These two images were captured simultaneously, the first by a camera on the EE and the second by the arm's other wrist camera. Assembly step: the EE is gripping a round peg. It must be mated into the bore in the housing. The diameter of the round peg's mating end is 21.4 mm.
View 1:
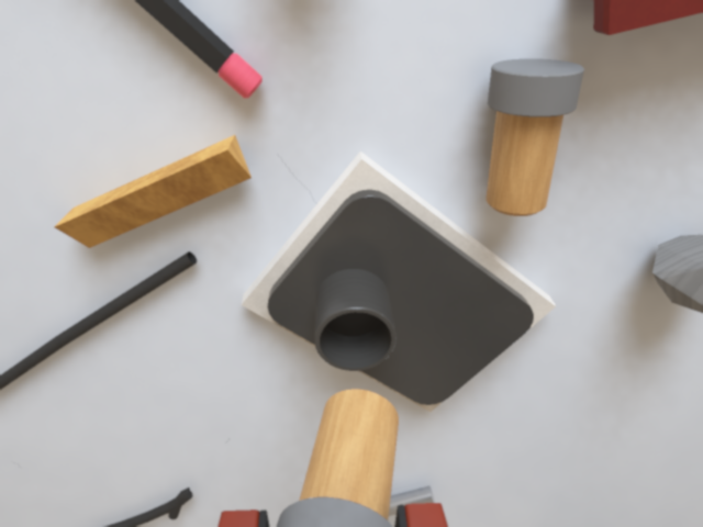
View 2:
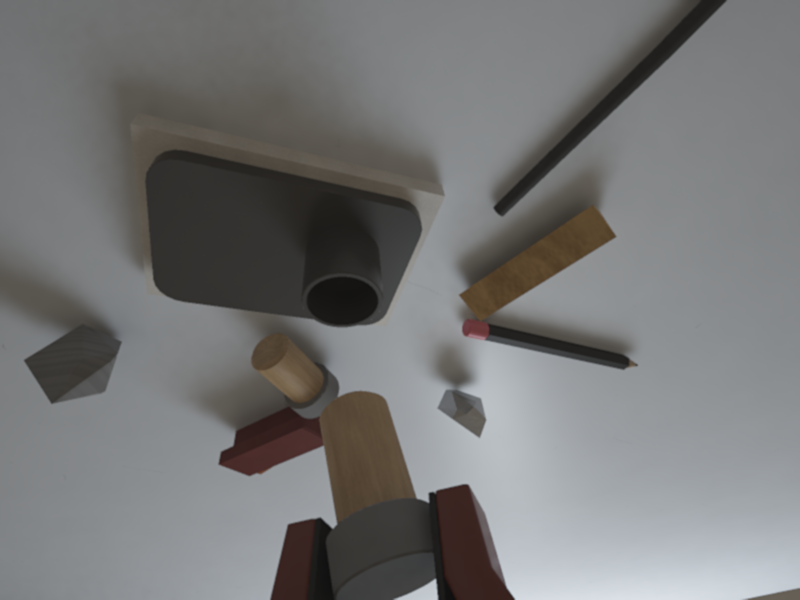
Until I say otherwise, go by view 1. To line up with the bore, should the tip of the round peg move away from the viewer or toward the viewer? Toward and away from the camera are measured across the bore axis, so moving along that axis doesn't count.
away
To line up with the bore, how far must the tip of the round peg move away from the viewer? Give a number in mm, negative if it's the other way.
7.0
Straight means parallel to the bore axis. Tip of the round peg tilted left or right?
Right
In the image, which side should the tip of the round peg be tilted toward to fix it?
Left
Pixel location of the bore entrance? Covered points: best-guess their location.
[355, 341]
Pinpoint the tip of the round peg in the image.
[362, 411]
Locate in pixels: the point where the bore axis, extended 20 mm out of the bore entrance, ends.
[358, 380]
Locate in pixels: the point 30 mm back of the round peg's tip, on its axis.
[343, 508]
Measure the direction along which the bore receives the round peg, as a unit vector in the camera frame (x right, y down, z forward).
[-0.05, -0.51, 0.86]
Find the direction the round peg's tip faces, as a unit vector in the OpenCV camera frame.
[0.16, -0.52, 0.84]
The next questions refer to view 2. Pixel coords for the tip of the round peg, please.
[353, 409]
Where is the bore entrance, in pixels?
[342, 302]
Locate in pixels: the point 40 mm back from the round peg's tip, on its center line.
[385, 542]
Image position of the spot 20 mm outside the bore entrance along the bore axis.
[342, 346]
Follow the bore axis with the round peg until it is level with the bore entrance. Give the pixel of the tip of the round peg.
[351, 313]
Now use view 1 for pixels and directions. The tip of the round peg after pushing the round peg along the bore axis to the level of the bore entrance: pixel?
[354, 325]
